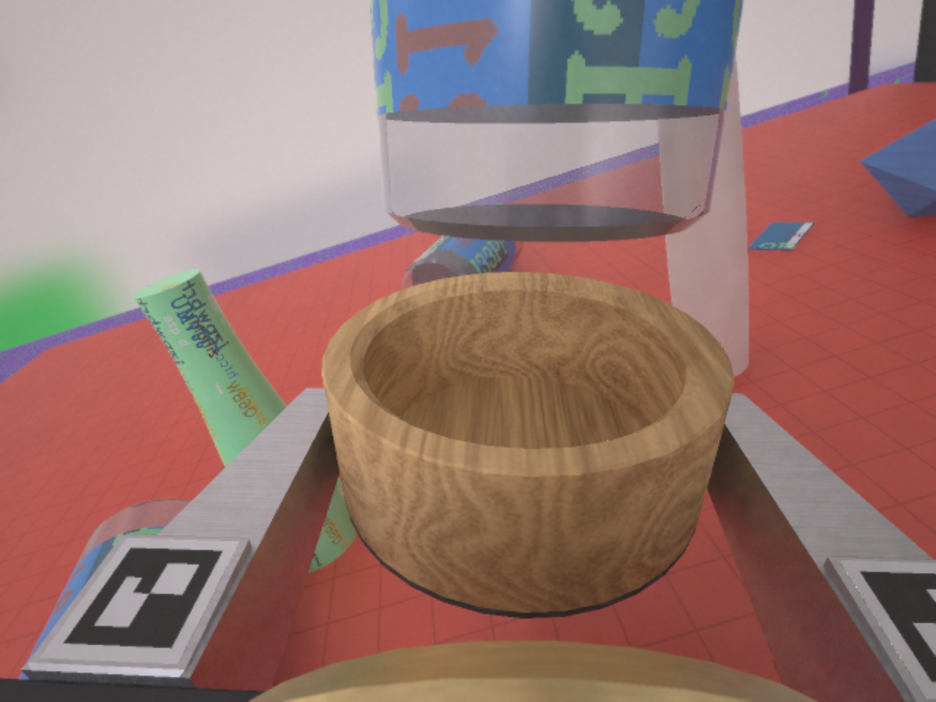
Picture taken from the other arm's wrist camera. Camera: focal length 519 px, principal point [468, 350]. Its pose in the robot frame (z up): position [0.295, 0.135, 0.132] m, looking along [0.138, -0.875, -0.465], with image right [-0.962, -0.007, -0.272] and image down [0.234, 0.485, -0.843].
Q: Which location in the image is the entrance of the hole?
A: [520, 339]

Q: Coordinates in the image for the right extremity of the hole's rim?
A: [683, 345]

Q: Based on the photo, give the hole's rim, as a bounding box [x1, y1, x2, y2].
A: [362, 282, 687, 438]

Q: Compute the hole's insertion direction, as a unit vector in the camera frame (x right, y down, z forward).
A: [0.02, 0.87, 0.48]

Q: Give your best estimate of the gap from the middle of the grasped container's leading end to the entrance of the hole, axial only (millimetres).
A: 23.0 mm

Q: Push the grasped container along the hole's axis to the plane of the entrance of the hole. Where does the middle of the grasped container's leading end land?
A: [533, 350]

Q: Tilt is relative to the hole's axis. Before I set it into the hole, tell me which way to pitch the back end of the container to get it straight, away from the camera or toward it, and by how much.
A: Toward the camera by 8°

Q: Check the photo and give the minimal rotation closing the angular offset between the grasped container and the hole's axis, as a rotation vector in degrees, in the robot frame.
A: [-7, 1, -2]

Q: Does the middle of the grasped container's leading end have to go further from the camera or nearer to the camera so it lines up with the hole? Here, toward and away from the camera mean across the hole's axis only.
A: further

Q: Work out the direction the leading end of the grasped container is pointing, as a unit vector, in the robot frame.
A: [0.26, 0.13, -0.96]

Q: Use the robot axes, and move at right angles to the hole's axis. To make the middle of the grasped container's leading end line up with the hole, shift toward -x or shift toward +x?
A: +x

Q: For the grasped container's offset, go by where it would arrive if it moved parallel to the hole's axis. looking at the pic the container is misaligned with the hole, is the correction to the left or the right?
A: to the left

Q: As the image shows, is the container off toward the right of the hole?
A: Yes
